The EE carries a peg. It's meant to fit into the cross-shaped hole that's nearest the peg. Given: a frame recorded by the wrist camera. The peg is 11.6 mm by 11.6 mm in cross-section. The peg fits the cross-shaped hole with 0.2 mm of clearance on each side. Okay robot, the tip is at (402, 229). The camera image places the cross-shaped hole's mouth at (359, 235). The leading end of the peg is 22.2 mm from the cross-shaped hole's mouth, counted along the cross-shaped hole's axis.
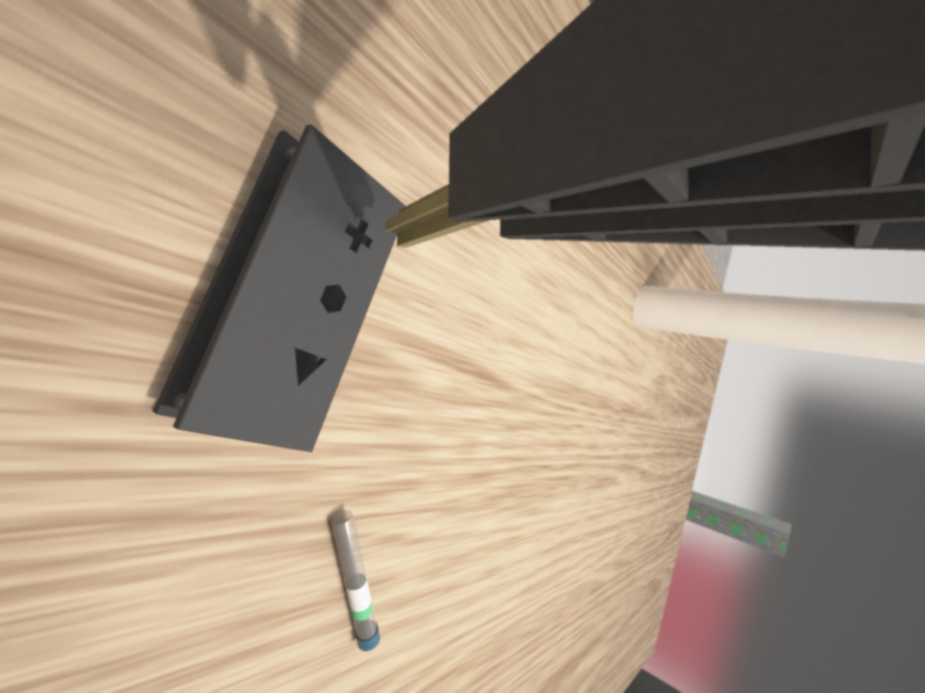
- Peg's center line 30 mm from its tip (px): (446, 210)
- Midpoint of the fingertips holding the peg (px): (481, 190)
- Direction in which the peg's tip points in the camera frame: [-0.50, -0.06, 0.87]
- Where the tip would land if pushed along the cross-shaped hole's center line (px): (358, 228)
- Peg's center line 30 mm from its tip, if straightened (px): (476, 230)

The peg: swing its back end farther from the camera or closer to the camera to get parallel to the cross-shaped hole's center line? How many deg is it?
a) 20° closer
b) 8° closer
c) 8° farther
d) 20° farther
d

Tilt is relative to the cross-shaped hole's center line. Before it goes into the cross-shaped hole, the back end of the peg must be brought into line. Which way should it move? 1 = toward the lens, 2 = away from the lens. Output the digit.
2

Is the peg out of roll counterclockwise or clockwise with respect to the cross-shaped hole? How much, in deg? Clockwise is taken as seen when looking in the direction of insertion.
Counterclockwise, 18°

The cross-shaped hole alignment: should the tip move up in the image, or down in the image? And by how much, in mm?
Down, 3 mm

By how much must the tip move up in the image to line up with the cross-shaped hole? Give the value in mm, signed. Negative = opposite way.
-3

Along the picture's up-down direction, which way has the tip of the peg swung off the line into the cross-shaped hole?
Downward

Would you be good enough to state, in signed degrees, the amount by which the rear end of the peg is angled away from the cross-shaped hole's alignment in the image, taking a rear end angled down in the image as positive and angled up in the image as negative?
-9°
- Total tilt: 22°
